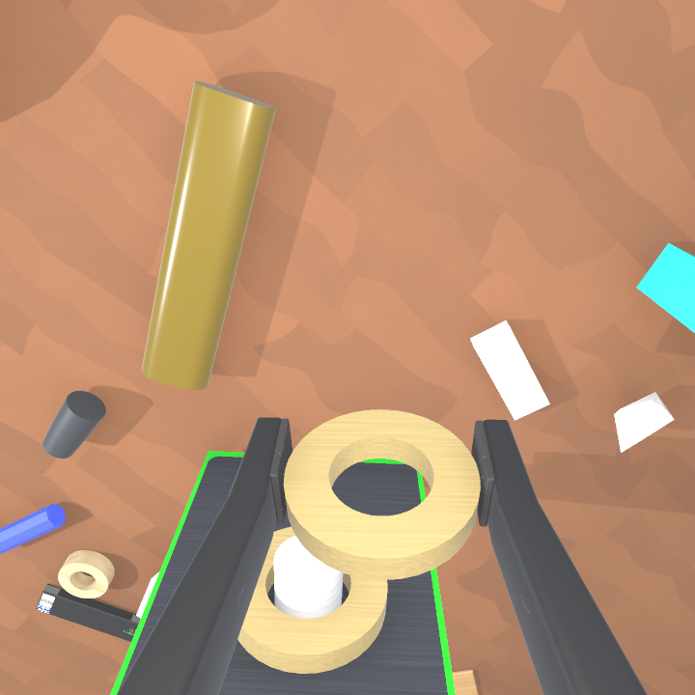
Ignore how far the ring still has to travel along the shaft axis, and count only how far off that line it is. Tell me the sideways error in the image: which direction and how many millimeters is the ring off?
Right, 19.5 mm

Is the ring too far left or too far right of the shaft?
right

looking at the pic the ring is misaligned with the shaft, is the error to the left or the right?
to the right

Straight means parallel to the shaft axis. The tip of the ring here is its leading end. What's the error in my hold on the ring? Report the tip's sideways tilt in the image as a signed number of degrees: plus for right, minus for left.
4°

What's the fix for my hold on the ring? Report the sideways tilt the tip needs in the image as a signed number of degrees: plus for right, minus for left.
-4°

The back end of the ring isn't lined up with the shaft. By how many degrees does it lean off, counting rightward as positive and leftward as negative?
-4°

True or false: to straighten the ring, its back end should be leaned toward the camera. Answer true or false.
false

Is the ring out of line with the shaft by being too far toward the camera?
Yes
